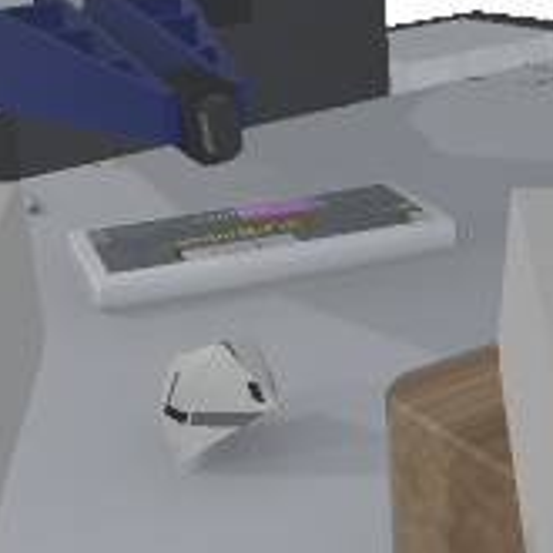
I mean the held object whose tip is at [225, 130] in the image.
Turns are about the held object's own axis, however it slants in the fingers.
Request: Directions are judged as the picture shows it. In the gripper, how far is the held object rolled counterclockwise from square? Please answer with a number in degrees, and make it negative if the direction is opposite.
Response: 7
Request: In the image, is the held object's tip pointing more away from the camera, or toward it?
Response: Toward
